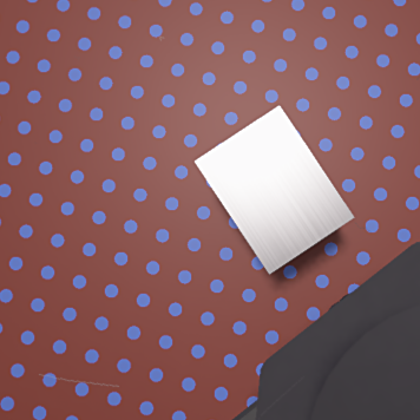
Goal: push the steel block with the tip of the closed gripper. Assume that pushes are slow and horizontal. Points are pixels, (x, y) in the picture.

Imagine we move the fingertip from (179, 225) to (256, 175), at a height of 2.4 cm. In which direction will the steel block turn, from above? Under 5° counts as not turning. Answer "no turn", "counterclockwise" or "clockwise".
clockwise
